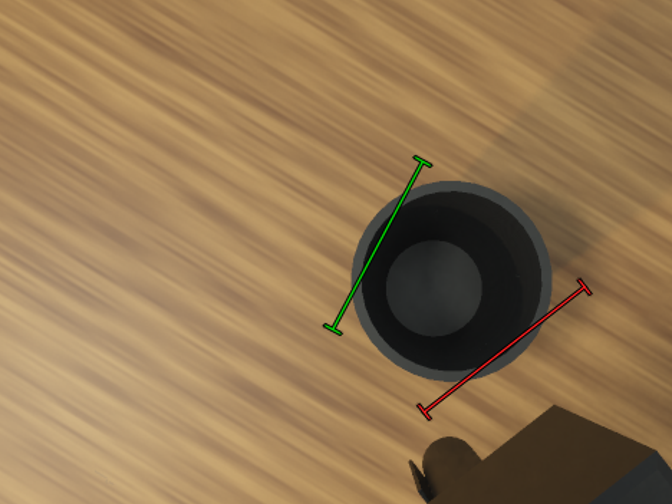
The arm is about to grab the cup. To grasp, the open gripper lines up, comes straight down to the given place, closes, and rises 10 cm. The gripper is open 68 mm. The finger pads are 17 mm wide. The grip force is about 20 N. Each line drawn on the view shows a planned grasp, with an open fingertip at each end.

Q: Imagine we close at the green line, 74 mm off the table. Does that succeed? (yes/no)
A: no
